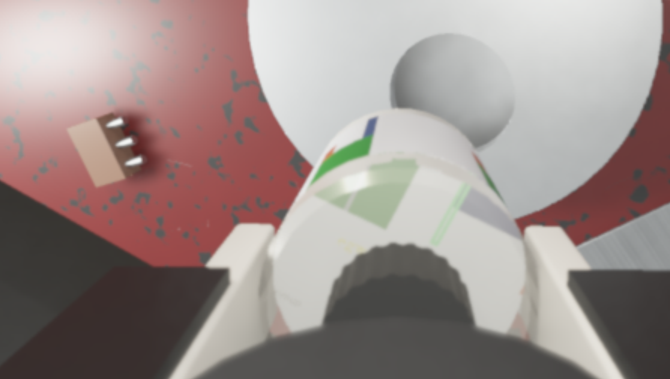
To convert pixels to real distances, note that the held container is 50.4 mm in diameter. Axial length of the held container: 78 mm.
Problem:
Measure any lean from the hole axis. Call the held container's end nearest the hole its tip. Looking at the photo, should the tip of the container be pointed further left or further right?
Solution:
It should be pointed further right.
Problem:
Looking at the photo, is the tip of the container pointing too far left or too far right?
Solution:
It's pointing too far left.
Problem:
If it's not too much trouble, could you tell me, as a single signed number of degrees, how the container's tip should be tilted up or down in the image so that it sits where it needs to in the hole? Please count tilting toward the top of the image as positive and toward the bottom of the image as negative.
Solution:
+7°
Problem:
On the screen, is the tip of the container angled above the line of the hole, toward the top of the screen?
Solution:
No
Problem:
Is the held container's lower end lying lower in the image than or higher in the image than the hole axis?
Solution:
Lower
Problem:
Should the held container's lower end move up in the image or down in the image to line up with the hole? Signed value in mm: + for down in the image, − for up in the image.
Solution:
-7.2
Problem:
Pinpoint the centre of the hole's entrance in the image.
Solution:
[450, 97]
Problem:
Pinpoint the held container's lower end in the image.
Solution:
[400, 192]
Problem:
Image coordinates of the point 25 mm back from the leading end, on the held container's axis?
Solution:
[400, 223]
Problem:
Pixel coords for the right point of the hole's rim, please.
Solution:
[515, 101]
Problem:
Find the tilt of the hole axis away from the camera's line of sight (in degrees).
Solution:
19 deg
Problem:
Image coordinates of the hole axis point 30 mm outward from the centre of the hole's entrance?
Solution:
[435, 118]
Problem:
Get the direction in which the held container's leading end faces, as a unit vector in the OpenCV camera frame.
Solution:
[-0.01, -0.19, 0.98]
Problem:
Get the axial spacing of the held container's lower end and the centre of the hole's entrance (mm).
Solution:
80.2 mm
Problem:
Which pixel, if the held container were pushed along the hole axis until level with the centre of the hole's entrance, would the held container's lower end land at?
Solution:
[451, 113]
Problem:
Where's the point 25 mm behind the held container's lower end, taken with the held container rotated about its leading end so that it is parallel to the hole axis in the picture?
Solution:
[373, 233]
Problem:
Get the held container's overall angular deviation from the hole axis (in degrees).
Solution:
17 deg
